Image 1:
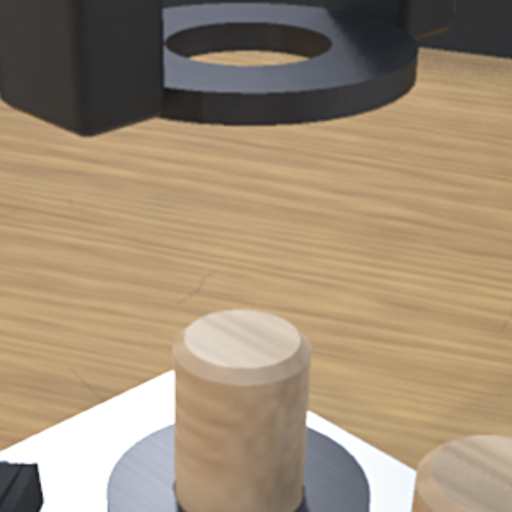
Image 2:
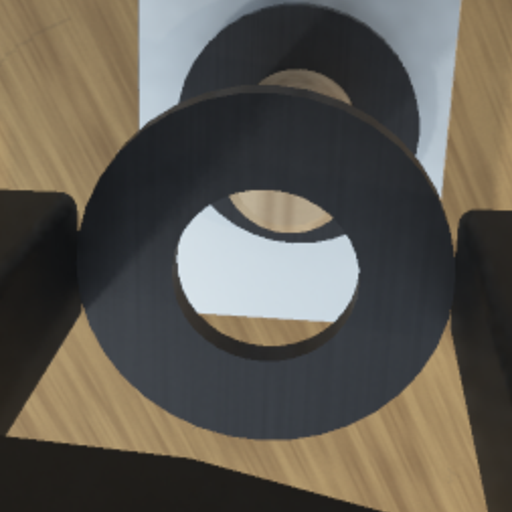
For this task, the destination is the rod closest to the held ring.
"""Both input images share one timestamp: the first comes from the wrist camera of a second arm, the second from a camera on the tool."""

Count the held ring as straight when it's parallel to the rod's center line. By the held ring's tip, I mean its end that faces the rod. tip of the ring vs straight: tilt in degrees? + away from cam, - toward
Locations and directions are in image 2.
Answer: -2°
